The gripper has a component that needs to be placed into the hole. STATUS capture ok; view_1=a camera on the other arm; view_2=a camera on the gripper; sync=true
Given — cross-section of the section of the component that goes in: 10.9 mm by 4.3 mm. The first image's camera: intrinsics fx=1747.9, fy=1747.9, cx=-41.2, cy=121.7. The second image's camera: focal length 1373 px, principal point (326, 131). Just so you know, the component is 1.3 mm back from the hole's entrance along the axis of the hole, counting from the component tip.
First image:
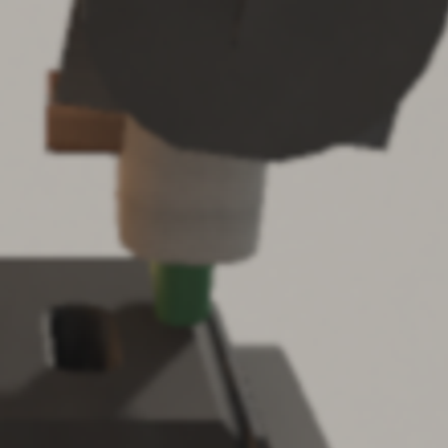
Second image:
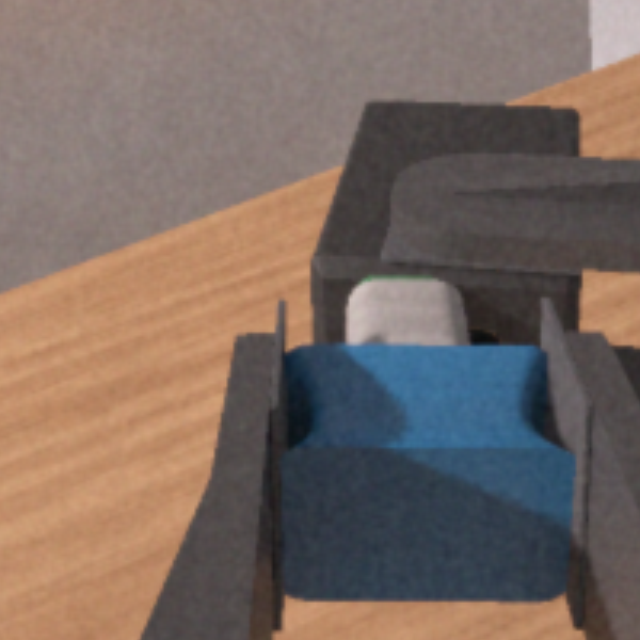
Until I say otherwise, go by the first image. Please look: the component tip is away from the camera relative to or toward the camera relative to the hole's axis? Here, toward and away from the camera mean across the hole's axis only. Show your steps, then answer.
The first image: tip at (179, 289), hole at (81, 337)
The second image: tip at (401, 292), hole at (453, 346)
Let g be the gap along the axis, d the offset away from the first image's camera, and s the offset to the right in the first image
s ≈ 7.6 mm
In the first image it looks 4.1 mm out along the axis: 0.9 g + 0.43 d - 0.01 s = 4.1
In the second image it looks -7.2 mm across the axis (right is positive): -1.0 d = -7.2
Solving: g = 1.2 mm, d = 7.2 mm
Answer: Away
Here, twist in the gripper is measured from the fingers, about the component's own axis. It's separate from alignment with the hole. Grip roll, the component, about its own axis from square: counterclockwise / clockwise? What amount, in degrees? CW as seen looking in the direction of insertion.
Clockwise, 1°
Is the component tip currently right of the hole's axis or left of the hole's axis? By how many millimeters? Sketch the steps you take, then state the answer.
Tip at (179, 289), hole at (81, 337)
Gap along the axis ≈ 1.3 mm
Pushed straight in, it lands at (178, 303)
Its miss has a component of 95.7 px right
Scale that way ≈ 12.67 px/mm
Offset = 95.7 / 12.67 = 7.6 mm
Answer: Right, 7.6 mm
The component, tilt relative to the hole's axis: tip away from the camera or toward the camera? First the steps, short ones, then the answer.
If it were straight, the component would be seen about 66° from end-on
It's seen about 57° from end-on
Its back end leans 66 - 57 = 9° toward the camera, so its tip points away from the camera
Answer: Away
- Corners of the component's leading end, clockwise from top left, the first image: (149, 254), (199, 256), (210, 326), (157, 324)
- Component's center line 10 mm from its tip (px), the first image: (188, 181)
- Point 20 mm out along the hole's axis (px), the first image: (87, 91)
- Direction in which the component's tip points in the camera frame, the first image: [-0.02, 0.88, 0.47]
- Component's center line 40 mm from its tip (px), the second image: (423, 502)
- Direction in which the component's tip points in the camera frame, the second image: [0.00, -0.40, 0.92]
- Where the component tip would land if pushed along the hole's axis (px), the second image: (402, 286)
